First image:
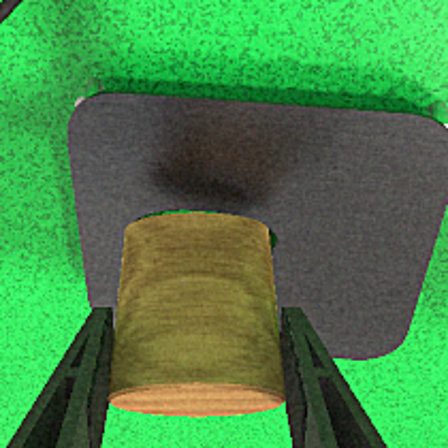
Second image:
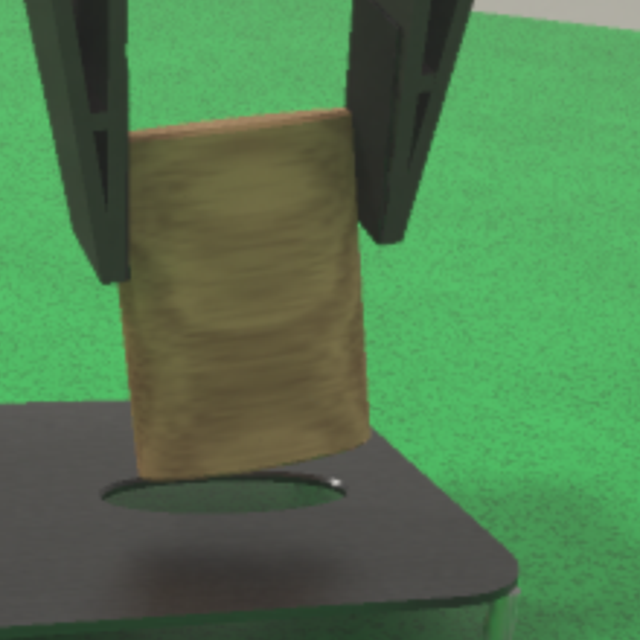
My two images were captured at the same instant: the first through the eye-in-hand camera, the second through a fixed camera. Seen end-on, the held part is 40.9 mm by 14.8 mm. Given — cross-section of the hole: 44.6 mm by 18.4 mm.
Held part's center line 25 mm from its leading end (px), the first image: (196, 299)
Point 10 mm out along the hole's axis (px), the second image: (231, 437)

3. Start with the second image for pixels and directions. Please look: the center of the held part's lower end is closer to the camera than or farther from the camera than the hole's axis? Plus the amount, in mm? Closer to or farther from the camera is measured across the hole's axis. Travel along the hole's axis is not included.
9.9 mm closer

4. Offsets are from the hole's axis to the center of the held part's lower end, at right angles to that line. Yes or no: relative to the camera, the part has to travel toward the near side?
No
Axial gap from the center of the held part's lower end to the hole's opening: 10.0 mm
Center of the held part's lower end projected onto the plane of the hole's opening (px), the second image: (251, 514)
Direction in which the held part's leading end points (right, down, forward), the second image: [0.09, 0.93, 0.37]
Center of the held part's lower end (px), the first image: (196, 229)

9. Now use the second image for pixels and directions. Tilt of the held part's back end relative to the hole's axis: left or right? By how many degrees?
10 degrees left

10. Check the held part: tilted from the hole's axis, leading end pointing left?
No

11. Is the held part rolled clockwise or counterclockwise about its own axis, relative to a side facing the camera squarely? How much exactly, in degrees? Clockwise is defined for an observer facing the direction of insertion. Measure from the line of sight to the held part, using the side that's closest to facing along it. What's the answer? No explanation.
18 degrees counterclockwise
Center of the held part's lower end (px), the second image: (256, 459)
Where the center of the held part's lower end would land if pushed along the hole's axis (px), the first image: (201, 208)
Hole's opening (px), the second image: (226, 491)
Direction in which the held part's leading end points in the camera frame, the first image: [0.00, -0.71, 0.70]
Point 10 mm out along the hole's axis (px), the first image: (199, 257)

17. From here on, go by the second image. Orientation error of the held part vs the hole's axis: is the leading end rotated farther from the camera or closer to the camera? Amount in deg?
4 degrees closer

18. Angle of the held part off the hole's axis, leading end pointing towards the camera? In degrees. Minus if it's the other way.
4

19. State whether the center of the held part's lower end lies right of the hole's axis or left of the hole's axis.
Right
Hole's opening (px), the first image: (203, 236)
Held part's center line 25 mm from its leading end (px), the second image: (243, 310)
